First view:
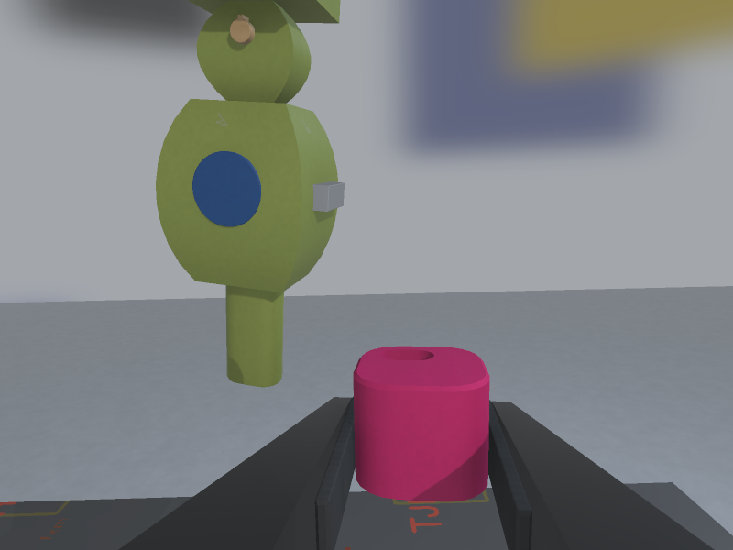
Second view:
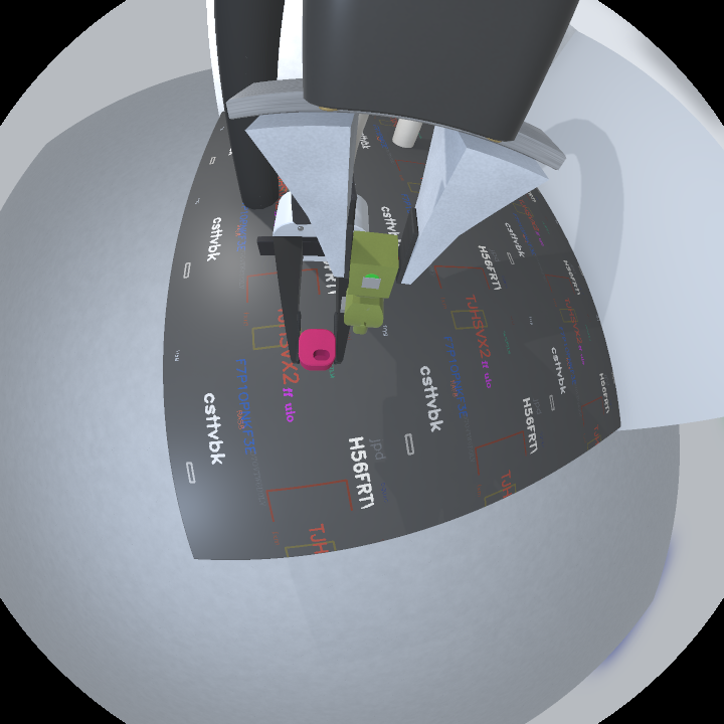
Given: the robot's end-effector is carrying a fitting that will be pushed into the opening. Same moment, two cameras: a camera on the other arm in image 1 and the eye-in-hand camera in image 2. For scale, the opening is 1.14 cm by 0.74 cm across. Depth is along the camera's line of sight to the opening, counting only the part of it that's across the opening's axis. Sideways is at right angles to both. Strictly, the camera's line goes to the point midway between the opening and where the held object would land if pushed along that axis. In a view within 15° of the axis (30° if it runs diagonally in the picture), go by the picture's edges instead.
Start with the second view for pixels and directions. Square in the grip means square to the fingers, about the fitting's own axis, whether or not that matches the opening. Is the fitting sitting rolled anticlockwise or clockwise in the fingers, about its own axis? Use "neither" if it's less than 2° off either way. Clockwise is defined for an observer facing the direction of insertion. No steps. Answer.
neither

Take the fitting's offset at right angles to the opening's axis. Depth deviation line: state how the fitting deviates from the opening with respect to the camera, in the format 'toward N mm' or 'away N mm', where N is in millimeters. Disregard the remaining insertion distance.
away 26.6 mm

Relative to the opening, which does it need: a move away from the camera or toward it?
toward

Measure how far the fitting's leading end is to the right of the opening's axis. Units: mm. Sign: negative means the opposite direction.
18.0

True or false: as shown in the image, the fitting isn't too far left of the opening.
True

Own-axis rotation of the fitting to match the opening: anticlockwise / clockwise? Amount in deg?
anticlockwise, 6°

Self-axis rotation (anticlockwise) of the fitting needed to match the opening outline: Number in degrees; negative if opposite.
6

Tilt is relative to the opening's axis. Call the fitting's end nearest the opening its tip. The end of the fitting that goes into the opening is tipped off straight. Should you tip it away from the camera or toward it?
away

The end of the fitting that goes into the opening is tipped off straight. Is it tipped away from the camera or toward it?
toward
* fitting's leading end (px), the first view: [254, 377]
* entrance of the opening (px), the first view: [406, 354]
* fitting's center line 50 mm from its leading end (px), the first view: [255, 77]
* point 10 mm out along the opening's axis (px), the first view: [406, 308]
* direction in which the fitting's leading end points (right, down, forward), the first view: [-0.06, 0.96, 0.26]
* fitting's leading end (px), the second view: [359, 330]
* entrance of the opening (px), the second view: [321, 355]
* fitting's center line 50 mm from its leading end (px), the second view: [367, 290]
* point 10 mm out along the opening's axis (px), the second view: [322, 351]
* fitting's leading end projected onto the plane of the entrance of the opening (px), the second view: [359, 330]
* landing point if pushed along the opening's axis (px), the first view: [254, 381]

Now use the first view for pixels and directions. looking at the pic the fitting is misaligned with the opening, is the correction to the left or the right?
to the right

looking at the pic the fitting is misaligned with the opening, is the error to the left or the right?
to the left
